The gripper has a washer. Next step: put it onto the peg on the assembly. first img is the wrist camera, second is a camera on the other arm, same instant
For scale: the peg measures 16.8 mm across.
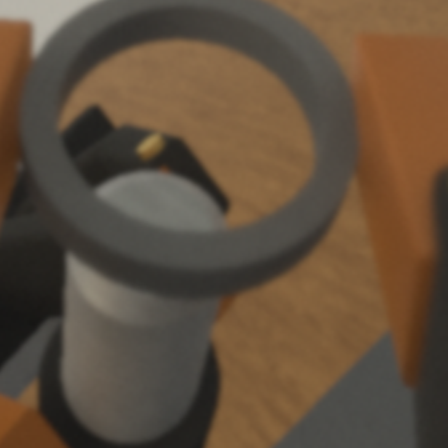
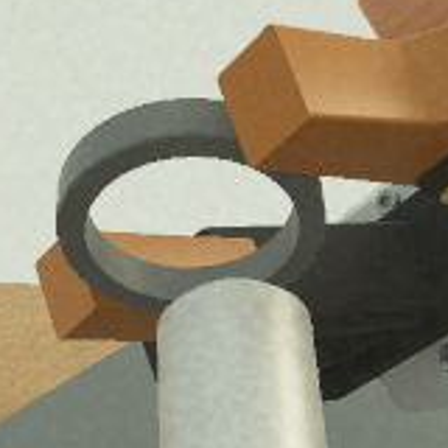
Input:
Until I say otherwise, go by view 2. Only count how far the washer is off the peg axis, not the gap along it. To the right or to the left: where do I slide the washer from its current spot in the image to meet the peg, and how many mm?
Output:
To the right, 4 mm

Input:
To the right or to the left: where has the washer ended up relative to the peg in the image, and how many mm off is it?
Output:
To the left, 4 mm

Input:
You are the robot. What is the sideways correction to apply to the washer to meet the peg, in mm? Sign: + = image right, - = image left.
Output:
+4 mm
